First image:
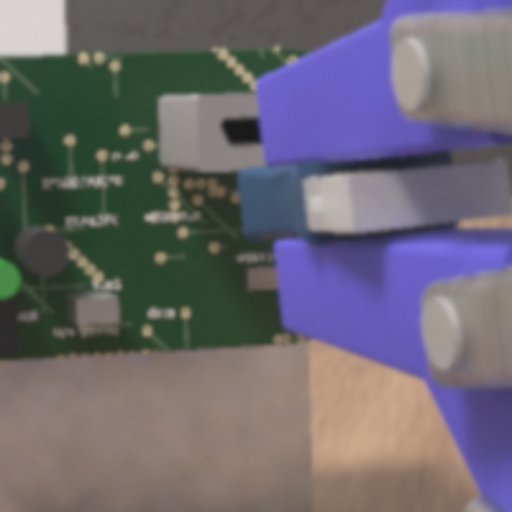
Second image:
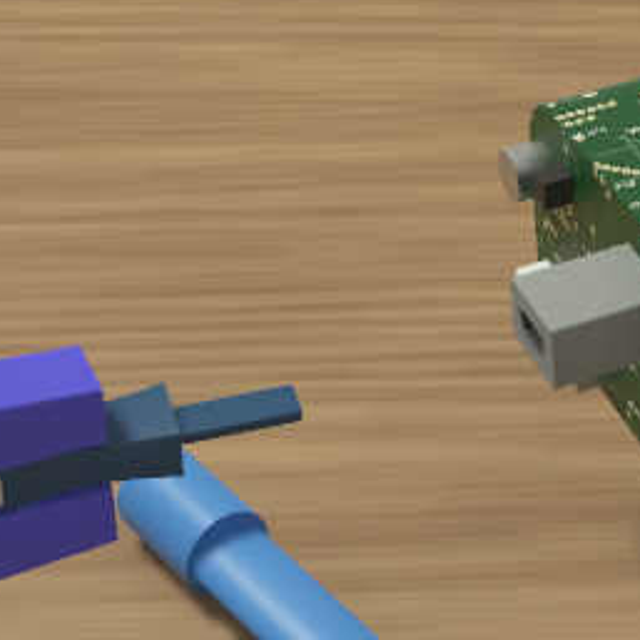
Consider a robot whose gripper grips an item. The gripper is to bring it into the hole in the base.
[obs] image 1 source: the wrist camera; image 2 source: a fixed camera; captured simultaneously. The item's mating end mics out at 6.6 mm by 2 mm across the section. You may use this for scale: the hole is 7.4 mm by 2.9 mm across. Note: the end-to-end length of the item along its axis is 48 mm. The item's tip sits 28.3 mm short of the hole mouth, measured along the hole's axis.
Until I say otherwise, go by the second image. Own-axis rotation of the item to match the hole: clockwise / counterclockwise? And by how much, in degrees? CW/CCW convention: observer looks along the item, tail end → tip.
Clockwise, 4 deg
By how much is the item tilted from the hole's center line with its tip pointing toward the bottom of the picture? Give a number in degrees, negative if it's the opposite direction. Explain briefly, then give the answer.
Tip at (297, 404)
20 mm back along its center line: (133, 436)
If it were straight, that would be at (137, 453)
The difference has a component of 17.4 px toward the top of the picture
At about 8.28 px/mm, that's 17.4 / 8.28 = 2.1 mm
Its tail end leans asin(2.1 / 20) = 6° that way, so its tip points toward the bottom of the picture
Final answer: 6
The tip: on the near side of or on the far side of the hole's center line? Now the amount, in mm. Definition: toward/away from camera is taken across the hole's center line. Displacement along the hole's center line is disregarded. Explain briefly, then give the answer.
The second image: tip at (297, 404), hole at (532, 333)
The first image: tip at (268, 197), hole at (253, 131)
Let g be the gap along the axis, d the offset away from the second image's camera, and s the offset downward in the second image
s ≈ -0.3 mm
In the second image it looks 30.1 mm out along the axis: 0.96 g + 0.27 d = 30.1
In the first image it looks 1.7 mm out along the axis: 0.33 g - 0.71 d + 0.62 s = 1.7
Solving: g = 28.4 mm, d = 10.5 mm
Final answer: Far side, 10.5 mm
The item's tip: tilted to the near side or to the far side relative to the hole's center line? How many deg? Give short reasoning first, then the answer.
If it were straight, the item would be seen about 79° from end-on
It's seen about 82° from end-on
Its tail end leans 82 - 79 = 3° to the far side, so its tip points to the near side
Final answer: Near side, 3 deg
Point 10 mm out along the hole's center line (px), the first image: (282, 132)
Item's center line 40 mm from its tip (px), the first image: (393, 196)
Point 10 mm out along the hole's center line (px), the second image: (457, 356)
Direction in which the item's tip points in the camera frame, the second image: [0.92, -0.13, 0.37]
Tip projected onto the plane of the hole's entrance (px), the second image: (510, 338)
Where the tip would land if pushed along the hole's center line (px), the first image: (186, 186)
